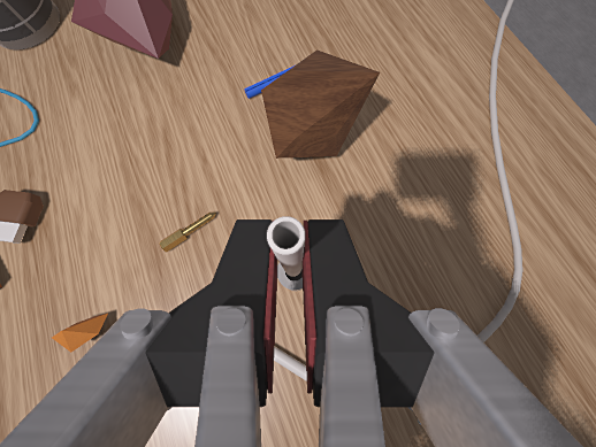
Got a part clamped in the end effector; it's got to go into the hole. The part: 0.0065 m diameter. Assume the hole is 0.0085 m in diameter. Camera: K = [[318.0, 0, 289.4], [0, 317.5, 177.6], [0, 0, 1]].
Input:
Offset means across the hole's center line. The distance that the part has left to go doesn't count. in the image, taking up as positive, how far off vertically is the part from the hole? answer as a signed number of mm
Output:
-0.8 mm

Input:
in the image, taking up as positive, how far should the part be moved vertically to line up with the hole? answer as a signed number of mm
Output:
+0.8 mm

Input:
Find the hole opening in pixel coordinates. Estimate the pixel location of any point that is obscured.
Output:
(294, 271)

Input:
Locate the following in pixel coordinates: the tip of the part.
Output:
(292, 267)

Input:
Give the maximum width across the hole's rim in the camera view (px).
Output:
19 px

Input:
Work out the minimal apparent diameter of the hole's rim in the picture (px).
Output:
18 px

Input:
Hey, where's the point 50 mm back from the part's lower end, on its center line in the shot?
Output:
(288, 248)

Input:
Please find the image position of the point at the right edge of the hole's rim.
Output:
(303, 271)

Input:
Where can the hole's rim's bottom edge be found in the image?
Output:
(294, 281)

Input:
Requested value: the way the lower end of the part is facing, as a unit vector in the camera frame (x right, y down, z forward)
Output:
[0.03, 0.34, 0.94]

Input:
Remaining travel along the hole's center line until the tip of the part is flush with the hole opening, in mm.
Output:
Unclear from nearly end-on: about 26 to 42 mm. A side view would settle it.

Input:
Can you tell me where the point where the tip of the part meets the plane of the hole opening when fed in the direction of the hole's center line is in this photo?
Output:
(294, 273)
